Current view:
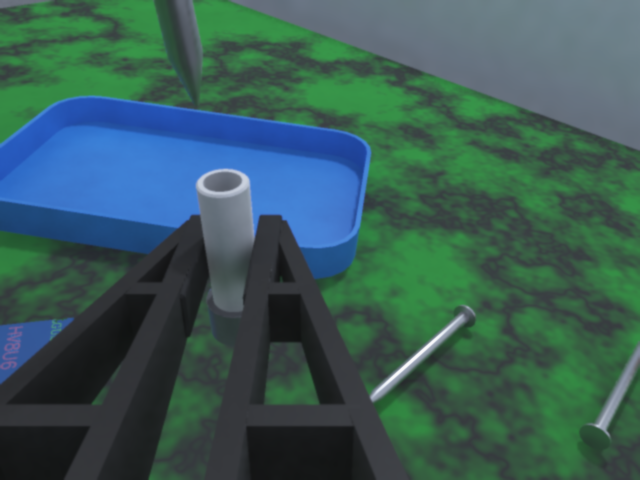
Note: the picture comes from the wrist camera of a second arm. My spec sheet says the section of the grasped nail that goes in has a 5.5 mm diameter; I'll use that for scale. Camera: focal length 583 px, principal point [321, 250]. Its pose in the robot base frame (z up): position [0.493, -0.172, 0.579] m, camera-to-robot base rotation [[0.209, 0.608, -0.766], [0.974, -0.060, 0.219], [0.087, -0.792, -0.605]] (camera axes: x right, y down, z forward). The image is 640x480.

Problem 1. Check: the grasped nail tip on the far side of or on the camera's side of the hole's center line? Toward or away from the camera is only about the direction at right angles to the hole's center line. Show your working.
Leading end at [196, 104], hole at [222, 181]
Gap along the axis ≈ 15.9 mm
Pushed straight in, it lands at [208, 188]
Its miss has a component of 5.1 px towards the camera
Scale that way ≈ 2.87 px/mm
Offset = 5.1 / 2.87 = 1.8 mm
Answer: Camera's side
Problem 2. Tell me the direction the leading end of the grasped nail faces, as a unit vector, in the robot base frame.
[0.02, 0.17, -0.99]
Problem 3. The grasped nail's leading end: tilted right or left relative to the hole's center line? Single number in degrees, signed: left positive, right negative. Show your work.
Leading end at [196, 104]
10 mm back along its center line: [182, 43]
If it were straight, that would be at [188, 43]
The difference has a component of 5.5 px left
At about 6.69 px/mm, that's 5.5 / 6.69 = 0.8 mm
Its back end leans asin(0.8 / 10) = 5° that way, so its leading end points right
Answer: -5
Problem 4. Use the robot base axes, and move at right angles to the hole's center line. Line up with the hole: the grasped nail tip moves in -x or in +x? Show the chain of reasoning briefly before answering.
Move right ≈ 2.6 mm, along [0.00, 1.00, 0.09]
Move away from the camera ≈ 1.8 mm, along [-1.00, 0.00, -0.01]
x: 2.6 × 0.0 + 1.8 × -1.0 = -1.8 mm
Answer: -x
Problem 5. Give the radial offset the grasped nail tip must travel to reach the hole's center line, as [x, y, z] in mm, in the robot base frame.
[-1.8, 2.6, 0.2]
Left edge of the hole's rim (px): [202, 183]
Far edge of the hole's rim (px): [221, 171]
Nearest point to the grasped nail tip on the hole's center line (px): [212, 99]
